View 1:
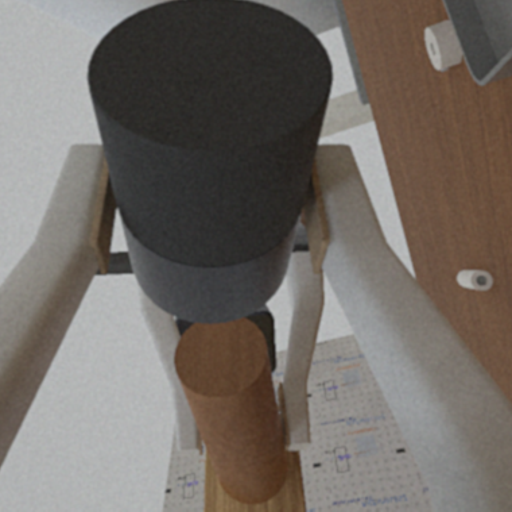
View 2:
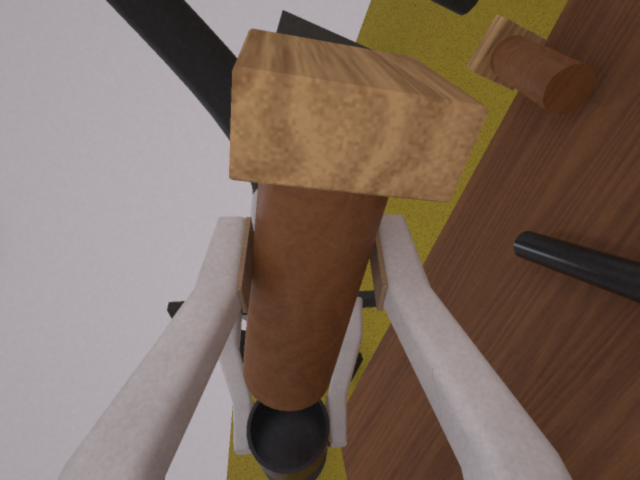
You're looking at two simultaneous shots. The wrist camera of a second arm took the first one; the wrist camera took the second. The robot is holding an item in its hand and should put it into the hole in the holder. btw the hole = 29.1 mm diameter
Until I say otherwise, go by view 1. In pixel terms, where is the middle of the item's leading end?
[220, 352]
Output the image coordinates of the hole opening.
[210, 248]
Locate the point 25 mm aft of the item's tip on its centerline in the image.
[233, 400]
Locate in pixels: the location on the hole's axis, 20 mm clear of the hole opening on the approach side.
[210, 293]
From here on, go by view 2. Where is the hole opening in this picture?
[288, 425]
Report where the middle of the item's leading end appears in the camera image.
[287, 368]
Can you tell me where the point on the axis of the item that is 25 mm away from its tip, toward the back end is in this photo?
[299, 309]
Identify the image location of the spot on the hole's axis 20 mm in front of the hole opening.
[284, 410]
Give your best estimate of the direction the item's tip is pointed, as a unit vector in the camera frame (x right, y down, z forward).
[-0.17, 0.80, 0.57]
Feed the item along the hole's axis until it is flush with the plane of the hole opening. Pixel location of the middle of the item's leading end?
[294, 415]
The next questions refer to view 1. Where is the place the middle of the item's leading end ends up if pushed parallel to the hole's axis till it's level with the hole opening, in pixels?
[223, 264]
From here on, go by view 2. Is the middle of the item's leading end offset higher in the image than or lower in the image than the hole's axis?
Higher
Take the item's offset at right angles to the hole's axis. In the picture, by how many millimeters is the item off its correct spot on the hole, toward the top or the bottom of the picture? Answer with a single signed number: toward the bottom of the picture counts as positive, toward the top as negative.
-4 mm
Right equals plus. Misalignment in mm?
2 mm
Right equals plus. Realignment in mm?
-2 mm
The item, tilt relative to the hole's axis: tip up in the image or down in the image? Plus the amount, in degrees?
14° down
